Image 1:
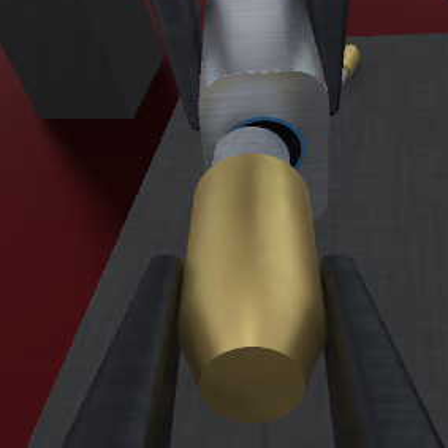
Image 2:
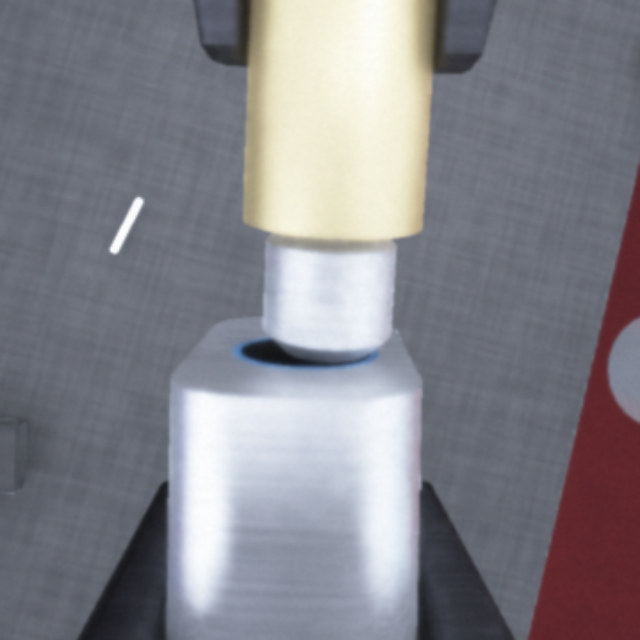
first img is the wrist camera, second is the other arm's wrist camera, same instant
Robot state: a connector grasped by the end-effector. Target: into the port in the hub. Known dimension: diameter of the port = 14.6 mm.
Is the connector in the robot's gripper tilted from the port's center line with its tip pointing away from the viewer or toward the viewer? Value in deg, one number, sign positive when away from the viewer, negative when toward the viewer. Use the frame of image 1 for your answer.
7
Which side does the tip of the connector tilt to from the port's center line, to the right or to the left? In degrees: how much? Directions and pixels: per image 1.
right, 2°
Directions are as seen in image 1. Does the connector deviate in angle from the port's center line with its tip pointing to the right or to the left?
right
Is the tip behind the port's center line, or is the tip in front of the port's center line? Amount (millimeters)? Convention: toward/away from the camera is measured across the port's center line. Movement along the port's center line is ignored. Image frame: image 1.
in front, 0.4 mm
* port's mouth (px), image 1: (263, 150)
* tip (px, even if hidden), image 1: (251, 152)
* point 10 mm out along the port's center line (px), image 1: (266, 189)
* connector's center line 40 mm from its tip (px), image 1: (252, 339)
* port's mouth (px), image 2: (305, 351)
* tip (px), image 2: (325, 346)
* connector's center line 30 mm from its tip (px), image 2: (339, 73)
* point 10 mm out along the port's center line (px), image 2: (307, 262)
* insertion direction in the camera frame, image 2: [-0.02, 1.00, 0.01]
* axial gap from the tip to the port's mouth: 0.8 mm
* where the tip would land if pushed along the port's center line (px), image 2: (325, 352)
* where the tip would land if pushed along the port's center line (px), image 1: (251, 149)
